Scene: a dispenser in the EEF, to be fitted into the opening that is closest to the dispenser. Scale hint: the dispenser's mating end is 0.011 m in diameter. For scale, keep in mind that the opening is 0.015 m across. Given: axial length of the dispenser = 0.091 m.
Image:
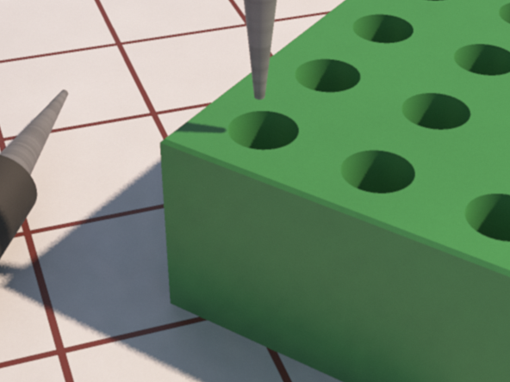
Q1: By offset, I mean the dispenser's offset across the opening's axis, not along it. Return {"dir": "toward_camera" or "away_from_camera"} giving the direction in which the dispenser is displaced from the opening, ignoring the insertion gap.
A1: {"dir": "toward_camera"}
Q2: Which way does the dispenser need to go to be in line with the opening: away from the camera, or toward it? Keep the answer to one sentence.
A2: It needs to go away from the camera.
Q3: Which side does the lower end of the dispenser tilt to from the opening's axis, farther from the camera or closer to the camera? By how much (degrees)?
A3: 0°
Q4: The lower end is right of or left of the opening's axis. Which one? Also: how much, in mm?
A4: Left, 0.9 mm
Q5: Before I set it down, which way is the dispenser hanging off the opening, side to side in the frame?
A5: Left
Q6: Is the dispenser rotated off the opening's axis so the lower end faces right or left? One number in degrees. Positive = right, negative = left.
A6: 0
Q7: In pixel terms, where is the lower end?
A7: [259, 96]
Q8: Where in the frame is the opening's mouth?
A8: [263, 129]
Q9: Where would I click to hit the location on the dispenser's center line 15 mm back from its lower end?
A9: [260, 30]
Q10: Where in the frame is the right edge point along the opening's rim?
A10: [298, 130]
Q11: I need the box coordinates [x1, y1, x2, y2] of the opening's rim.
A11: [227, 110, 298, 149]
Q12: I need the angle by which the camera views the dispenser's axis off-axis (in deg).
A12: 58°
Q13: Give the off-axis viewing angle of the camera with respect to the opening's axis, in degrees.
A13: 57°
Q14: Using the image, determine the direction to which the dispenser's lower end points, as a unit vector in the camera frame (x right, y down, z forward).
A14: [-0.03, 0.76, 0.64]
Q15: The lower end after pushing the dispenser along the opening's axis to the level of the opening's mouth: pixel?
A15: [259, 133]
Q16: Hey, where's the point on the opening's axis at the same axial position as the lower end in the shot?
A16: [263, 93]
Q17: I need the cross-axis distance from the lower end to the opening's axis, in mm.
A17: 1.8 mm
